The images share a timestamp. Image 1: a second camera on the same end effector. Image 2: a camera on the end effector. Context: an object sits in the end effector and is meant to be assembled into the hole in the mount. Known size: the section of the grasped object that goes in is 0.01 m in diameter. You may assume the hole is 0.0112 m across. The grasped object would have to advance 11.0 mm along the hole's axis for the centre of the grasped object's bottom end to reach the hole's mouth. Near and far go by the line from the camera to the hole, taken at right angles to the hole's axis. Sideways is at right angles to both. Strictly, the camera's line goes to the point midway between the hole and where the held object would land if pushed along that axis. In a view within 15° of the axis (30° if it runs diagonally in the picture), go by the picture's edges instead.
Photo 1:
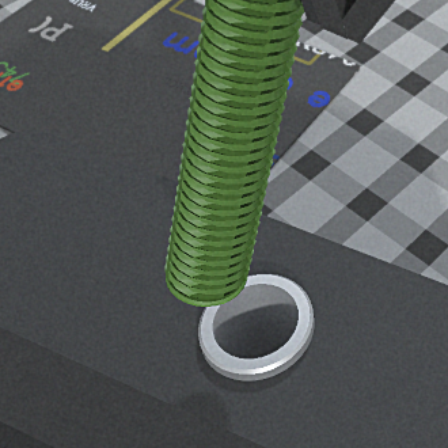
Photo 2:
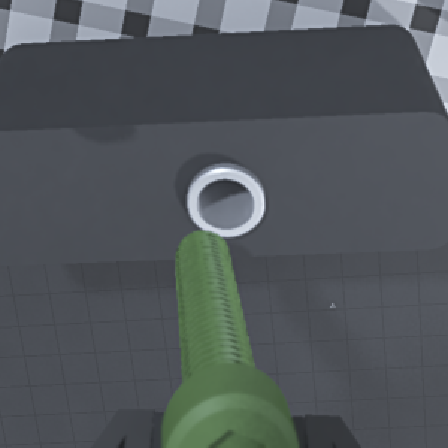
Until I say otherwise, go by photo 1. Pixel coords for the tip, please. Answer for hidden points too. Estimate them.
(206, 277)
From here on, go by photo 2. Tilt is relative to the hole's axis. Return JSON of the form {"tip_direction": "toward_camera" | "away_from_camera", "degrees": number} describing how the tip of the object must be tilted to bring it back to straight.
{"tip_direction": "toward_camera", "degrees": 16}
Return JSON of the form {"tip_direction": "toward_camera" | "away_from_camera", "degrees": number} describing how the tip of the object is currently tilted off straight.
{"tip_direction": "away_from_camera", "degrees": 16}
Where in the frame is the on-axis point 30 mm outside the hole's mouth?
(217, 327)
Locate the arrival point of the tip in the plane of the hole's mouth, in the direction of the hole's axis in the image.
(206, 217)
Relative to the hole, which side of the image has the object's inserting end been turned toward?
Left
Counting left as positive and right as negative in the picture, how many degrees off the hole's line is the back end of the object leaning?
-6°
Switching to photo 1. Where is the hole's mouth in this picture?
(255, 320)
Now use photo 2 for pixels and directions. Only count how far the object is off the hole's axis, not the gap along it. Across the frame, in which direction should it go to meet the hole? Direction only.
right
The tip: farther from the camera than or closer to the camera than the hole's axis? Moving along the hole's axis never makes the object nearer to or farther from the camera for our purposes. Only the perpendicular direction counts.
Farther
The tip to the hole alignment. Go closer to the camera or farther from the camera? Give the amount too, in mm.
3.1 mm closer
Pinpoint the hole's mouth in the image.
(225, 204)
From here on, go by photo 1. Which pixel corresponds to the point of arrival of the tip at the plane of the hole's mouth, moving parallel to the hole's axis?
(219, 325)
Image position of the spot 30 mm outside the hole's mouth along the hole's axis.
(221, 173)
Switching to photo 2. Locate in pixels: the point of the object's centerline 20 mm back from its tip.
(210, 314)
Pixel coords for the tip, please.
(202, 257)
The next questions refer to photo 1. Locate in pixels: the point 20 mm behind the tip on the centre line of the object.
(228, 154)
